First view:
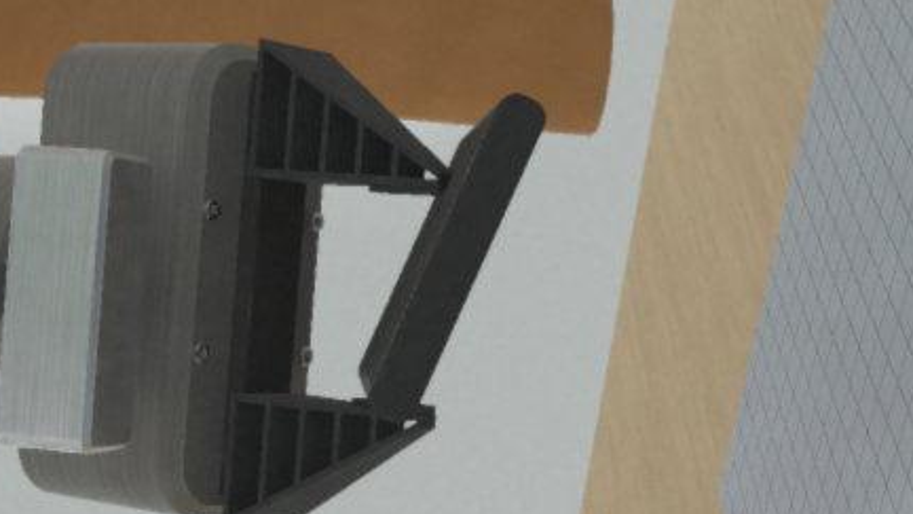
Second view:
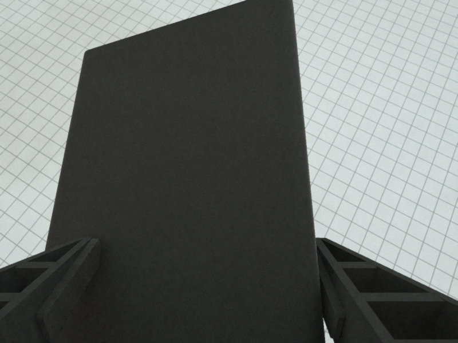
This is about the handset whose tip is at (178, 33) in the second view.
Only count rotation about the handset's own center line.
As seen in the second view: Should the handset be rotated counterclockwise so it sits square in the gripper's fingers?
no
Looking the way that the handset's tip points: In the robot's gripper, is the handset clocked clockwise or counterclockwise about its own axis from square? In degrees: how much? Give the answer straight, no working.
20° counterclockwise
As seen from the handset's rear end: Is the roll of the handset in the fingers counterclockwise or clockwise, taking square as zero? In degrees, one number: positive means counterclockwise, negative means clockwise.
20
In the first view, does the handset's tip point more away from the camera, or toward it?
toward
